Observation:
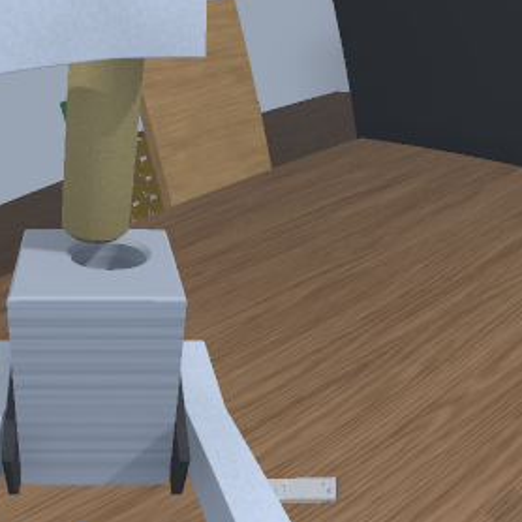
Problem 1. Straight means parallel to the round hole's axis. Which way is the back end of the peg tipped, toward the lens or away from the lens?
Toward the lens
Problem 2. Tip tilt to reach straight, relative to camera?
5° toward the camera.
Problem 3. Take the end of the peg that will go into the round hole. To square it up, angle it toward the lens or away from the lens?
Toward the lens
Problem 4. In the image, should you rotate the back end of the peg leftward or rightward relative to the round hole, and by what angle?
Leftward, 3°
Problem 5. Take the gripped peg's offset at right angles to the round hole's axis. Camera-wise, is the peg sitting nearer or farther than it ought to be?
farther
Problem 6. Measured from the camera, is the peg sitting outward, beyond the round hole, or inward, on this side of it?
Outward
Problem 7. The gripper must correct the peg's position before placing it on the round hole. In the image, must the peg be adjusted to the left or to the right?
To the right
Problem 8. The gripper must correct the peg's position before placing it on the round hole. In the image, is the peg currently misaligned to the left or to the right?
To the left
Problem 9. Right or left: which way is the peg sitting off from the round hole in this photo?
left
